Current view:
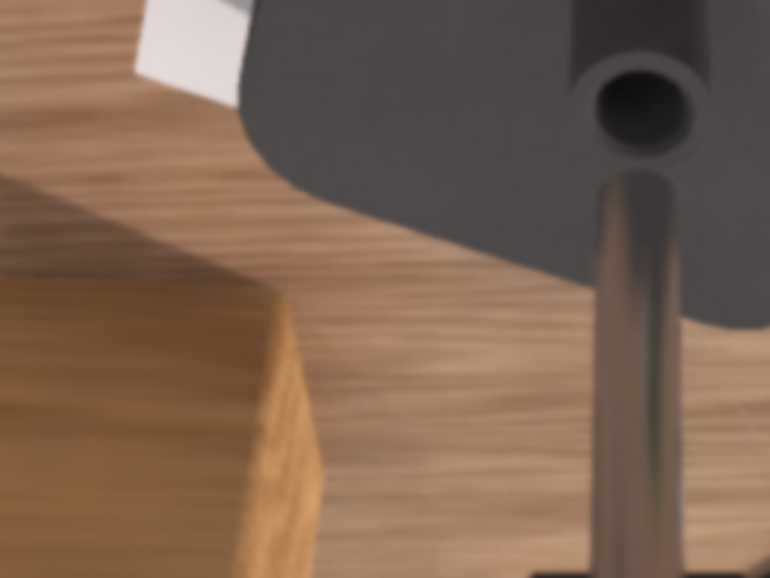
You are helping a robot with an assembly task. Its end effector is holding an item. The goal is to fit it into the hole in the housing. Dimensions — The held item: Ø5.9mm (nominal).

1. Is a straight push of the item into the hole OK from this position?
Yes. It's lined up and straight, so slide it straight in.
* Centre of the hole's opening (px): [640, 114]
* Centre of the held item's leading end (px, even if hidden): [637, 194]
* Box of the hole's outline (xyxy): [594, 75, 685, 151]
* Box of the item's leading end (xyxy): [606, 169, 668, 218]
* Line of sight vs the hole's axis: 40 deg
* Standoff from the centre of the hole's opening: 8 mm
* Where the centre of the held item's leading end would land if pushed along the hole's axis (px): [637, 118]
